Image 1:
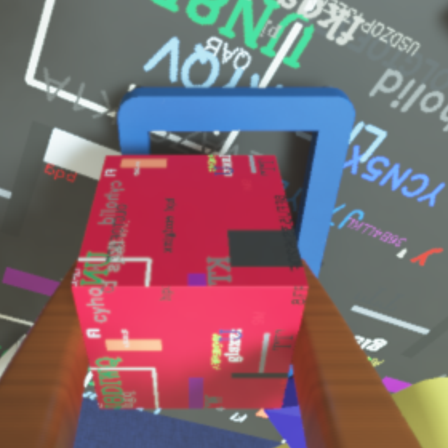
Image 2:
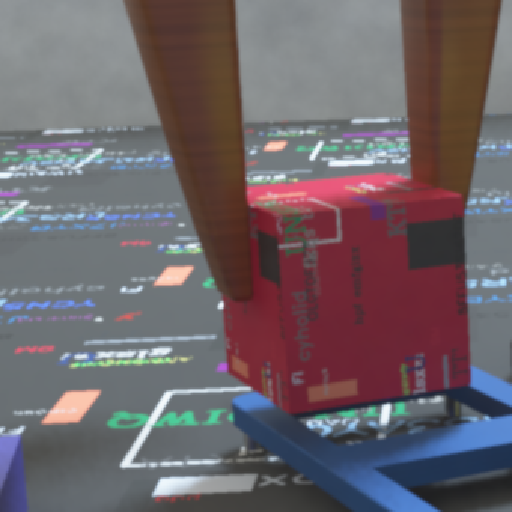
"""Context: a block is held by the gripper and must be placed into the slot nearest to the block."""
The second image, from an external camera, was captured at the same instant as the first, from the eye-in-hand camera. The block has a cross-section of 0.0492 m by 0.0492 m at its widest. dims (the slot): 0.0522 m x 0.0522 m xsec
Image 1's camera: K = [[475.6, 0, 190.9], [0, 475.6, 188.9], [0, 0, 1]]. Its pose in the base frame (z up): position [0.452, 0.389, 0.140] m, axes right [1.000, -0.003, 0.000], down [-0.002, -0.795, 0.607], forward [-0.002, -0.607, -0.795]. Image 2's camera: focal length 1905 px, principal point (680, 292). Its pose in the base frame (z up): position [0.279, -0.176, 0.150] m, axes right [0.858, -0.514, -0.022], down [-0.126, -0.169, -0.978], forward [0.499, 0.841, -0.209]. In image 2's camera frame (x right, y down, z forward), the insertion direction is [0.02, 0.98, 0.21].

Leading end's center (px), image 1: (190, 218)
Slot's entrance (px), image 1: (229, 198)
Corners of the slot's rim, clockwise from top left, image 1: (147, 130), (319, 130), (296, 253), (155, 253)
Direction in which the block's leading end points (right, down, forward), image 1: [0.00, -0.61, 0.79]
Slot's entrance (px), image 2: (394, 406)
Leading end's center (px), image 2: (347, 379)
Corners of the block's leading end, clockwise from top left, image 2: (227, 373), (398, 347), (471, 384), (289, 414)
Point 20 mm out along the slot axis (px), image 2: (390, 334)
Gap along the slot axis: 10 mm
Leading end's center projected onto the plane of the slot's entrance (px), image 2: (349, 414)
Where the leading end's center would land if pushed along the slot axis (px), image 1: (190, 199)
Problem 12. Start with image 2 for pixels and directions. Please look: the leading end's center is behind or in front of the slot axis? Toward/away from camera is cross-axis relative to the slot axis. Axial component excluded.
In front
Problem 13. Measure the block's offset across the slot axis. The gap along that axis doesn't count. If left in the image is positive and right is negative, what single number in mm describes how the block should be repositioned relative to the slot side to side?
-12 mm
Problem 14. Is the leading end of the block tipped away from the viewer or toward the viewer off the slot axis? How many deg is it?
0°
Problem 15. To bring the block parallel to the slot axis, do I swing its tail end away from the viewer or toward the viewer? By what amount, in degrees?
0°
